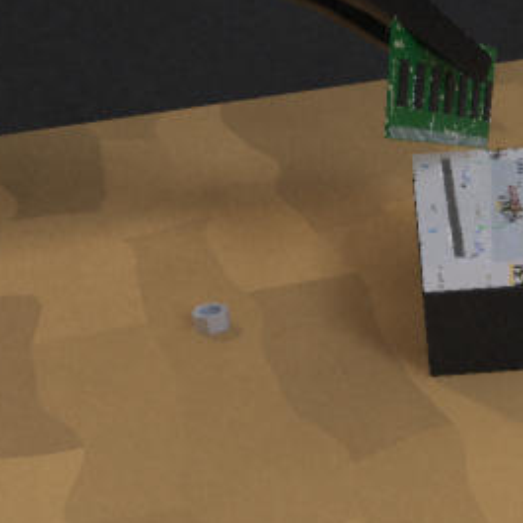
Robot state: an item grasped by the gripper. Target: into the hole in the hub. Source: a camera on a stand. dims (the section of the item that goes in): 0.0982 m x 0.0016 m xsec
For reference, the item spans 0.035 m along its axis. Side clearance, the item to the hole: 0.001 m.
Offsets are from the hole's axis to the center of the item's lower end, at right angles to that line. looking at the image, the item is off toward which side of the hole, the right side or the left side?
the left side
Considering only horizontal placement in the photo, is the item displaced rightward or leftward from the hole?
It's displaced leftward.
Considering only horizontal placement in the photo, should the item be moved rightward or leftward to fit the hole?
It should be moved rightward.
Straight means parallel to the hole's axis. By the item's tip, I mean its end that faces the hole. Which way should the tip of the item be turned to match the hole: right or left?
Right
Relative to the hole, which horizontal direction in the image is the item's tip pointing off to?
Left
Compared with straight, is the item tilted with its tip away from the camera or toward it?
It's tilted with its tip toward the camera.
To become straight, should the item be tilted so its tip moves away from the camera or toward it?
It should be tilted so its tip moves away from the camera.
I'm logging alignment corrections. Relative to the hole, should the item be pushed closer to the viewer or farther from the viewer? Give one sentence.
It should be pushed closer to the viewer.
